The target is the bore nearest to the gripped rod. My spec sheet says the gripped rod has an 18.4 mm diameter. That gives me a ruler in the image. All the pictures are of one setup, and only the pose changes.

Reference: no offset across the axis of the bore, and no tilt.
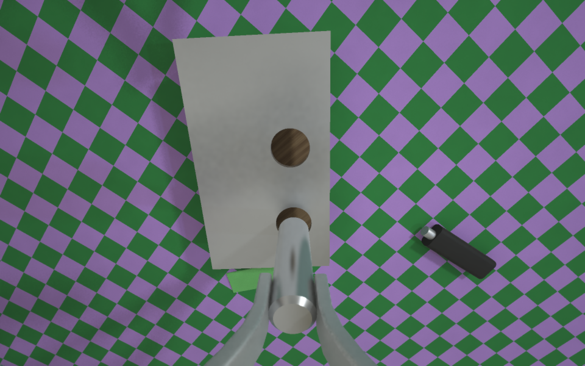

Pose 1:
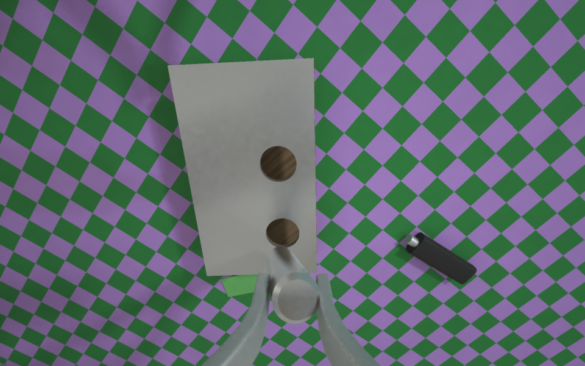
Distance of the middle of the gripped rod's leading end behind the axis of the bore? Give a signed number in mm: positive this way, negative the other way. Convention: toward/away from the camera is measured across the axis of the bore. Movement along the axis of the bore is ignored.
+8.1
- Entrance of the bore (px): [282, 233]
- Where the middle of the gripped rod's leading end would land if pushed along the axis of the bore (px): [281, 243]

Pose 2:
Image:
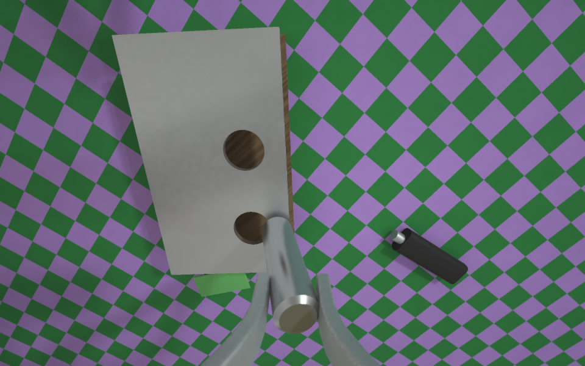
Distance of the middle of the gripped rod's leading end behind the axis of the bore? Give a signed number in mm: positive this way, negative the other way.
-4.4
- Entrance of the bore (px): [252, 228]
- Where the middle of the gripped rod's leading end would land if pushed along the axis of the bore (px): [276, 227]

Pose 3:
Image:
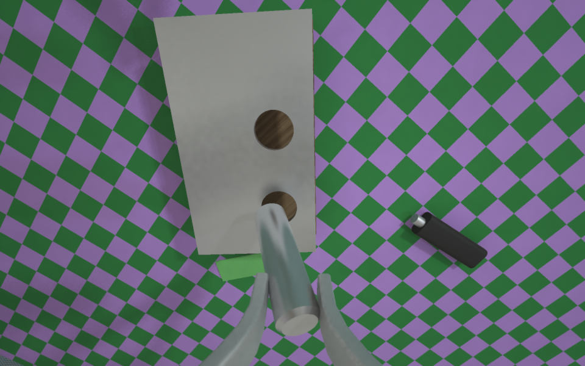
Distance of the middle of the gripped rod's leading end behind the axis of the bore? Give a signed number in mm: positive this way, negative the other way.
-0.9
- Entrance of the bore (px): [279, 208]
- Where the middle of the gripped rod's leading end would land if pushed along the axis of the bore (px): [271, 205]

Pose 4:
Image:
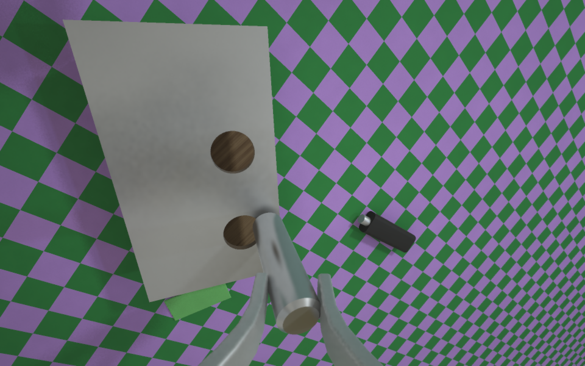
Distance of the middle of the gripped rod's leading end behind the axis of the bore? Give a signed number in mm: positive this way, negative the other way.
-0.8
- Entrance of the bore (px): [243, 232]
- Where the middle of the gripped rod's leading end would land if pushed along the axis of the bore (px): [266, 222]

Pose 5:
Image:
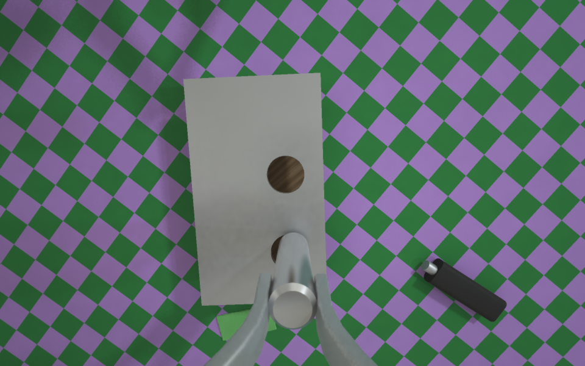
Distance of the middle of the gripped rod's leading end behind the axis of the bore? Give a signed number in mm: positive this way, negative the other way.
-4.5
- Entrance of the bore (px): [289, 252]
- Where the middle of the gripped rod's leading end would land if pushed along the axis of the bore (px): [293, 245]

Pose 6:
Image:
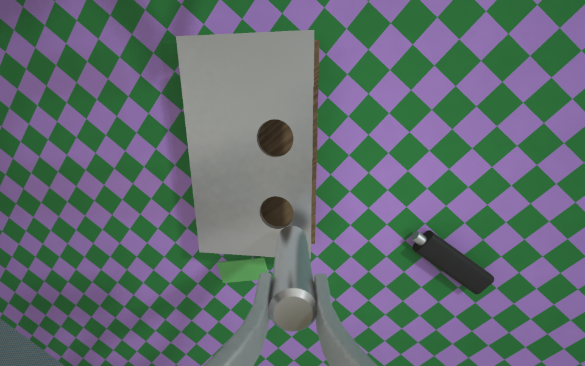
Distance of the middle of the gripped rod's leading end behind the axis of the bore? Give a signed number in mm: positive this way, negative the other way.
+6.8
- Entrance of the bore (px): [276, 212]
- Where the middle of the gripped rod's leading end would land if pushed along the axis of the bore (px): [294, 229]

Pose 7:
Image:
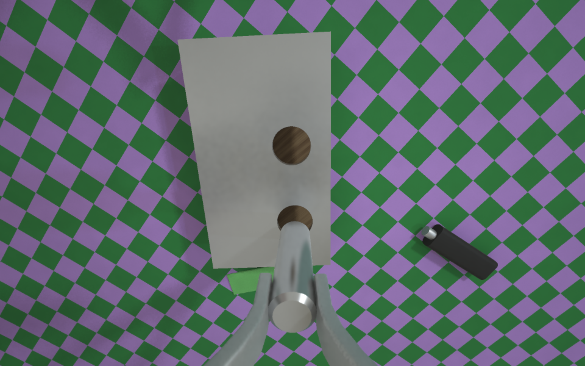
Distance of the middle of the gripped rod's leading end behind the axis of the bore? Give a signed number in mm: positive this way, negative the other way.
+4.0
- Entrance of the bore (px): [294, 221]
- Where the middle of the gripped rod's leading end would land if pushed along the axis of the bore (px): [295, 227]
